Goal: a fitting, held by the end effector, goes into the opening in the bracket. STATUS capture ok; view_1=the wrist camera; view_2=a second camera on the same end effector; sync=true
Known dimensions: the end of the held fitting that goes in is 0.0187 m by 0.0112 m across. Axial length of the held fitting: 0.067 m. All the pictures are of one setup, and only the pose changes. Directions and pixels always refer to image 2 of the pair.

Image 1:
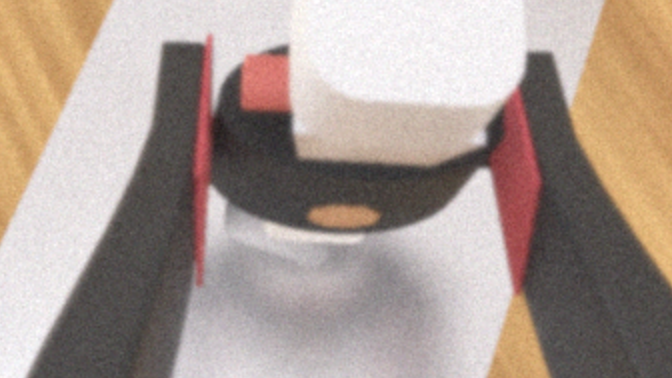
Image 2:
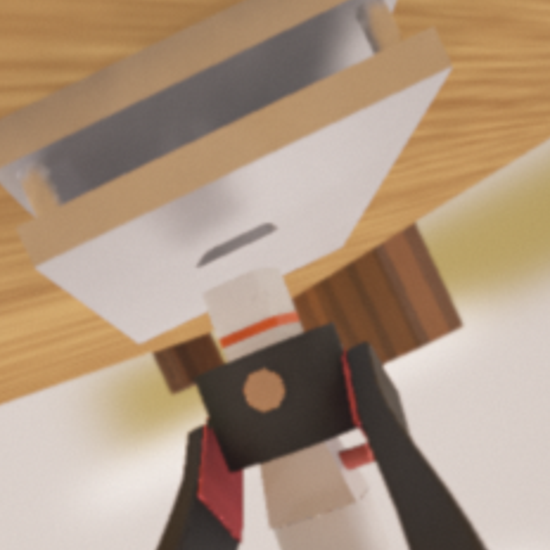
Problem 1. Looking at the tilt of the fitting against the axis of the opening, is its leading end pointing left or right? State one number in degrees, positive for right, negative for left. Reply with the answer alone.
5

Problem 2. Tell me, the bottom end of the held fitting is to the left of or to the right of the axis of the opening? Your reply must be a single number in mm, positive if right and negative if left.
-3.9
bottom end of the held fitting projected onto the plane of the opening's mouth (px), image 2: [220, 251]
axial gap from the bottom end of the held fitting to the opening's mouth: 7.6 mm

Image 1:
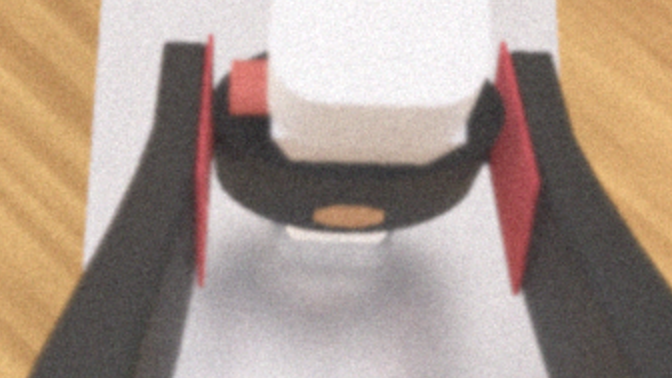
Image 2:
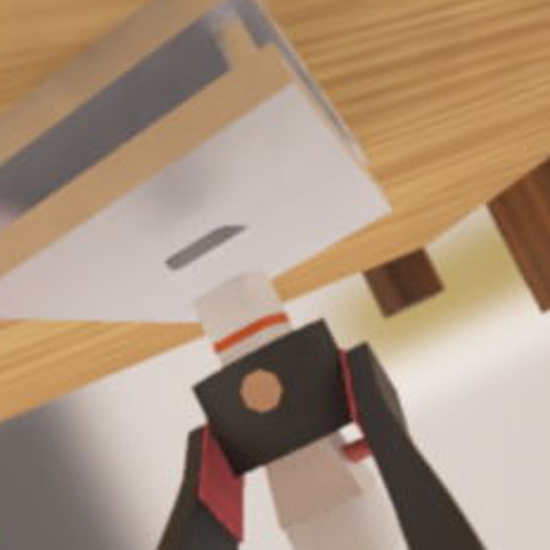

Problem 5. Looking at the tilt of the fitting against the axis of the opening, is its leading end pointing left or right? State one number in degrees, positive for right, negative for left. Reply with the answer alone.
0

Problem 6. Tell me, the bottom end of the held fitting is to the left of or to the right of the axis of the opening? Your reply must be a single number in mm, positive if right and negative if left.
0.2
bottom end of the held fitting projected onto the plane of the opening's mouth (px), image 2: [202, 246]
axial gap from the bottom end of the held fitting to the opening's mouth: 10.6 mm

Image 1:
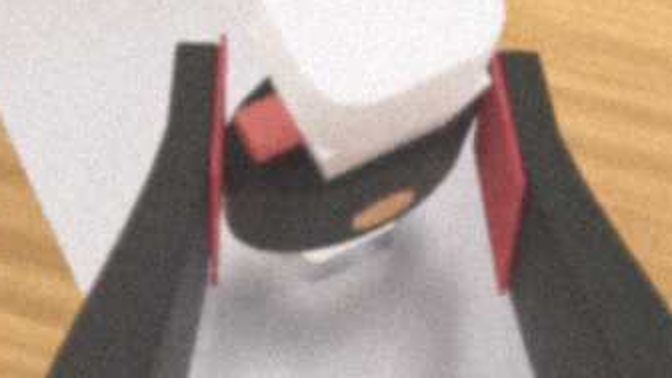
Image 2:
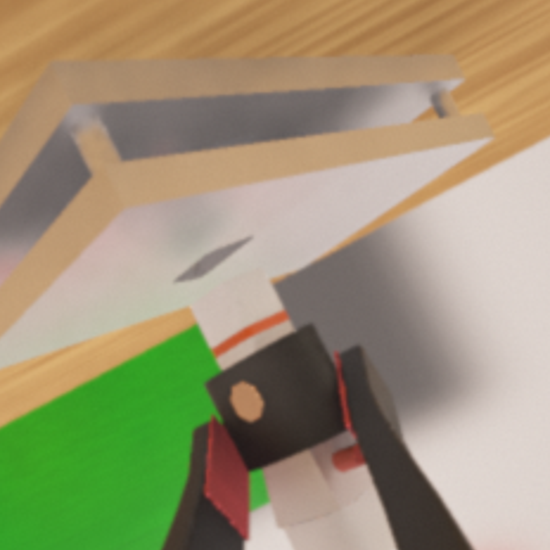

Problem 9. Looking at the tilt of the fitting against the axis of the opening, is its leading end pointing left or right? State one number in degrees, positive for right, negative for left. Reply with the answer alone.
0

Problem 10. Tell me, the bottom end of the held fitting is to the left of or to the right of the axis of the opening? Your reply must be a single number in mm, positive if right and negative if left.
-0.2
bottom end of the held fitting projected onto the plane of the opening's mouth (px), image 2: [208, 262]
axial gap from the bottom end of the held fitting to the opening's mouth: 6.6 mm

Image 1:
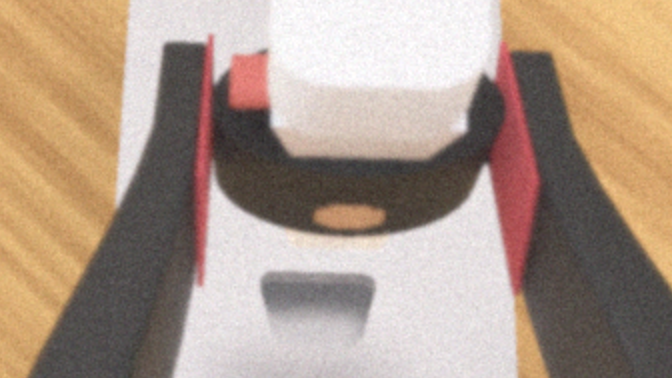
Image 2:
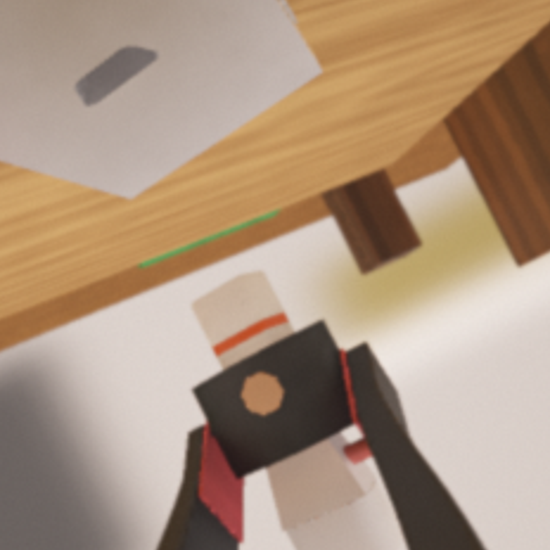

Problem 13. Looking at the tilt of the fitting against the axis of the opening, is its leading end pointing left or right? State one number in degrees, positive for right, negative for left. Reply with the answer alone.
0

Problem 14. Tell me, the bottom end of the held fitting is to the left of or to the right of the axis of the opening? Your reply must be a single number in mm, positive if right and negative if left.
0.0
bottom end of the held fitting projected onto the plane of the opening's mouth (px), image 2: [112, 74]
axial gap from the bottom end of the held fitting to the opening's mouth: 53.5 mm

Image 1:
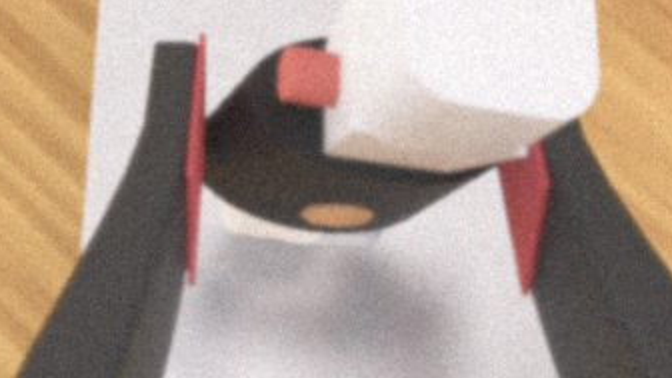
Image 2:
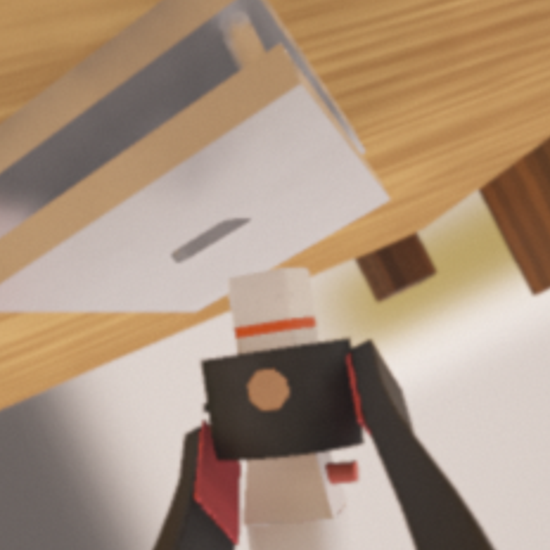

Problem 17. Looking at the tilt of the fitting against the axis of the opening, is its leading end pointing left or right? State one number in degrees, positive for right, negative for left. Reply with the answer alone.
19

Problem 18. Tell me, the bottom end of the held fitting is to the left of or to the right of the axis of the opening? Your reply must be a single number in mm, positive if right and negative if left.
7.6
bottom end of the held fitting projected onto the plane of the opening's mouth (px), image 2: [233, 216]
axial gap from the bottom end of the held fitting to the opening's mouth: 14.2 mm
